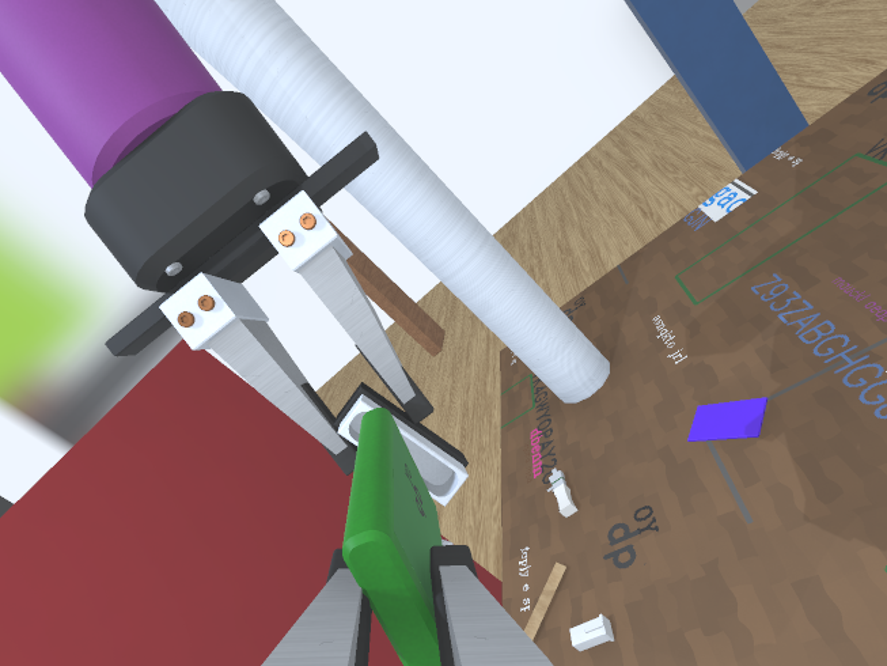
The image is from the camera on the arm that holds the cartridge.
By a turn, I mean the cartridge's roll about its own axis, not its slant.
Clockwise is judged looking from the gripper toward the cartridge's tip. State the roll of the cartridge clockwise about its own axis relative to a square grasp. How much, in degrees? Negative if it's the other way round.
-23
